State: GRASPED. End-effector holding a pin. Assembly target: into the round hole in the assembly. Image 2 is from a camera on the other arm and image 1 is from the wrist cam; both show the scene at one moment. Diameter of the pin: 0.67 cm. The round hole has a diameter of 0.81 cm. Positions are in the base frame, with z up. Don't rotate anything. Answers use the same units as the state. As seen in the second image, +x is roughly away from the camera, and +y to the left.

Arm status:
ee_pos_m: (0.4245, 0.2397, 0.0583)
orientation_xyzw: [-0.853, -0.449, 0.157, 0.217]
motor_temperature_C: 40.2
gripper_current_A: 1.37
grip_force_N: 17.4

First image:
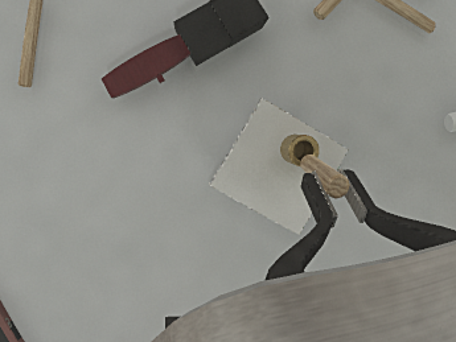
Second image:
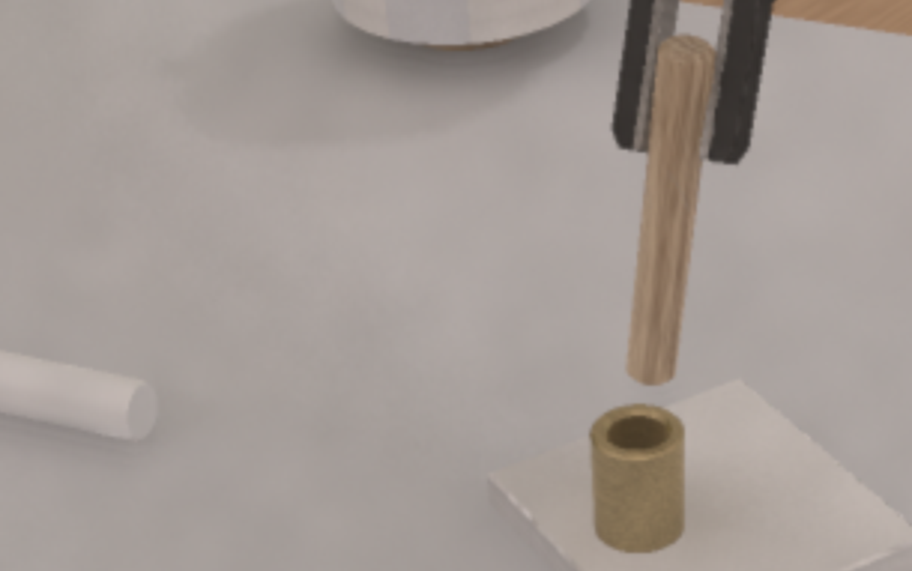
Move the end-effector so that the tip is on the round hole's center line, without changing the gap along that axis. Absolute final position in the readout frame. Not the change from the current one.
(0.4210, 0.2420, 0.0583)
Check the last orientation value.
[-0.853, -0.449, 0.157, 0.217]
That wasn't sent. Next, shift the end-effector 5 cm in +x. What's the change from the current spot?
(0.0500, 0.0000, 0.0000)
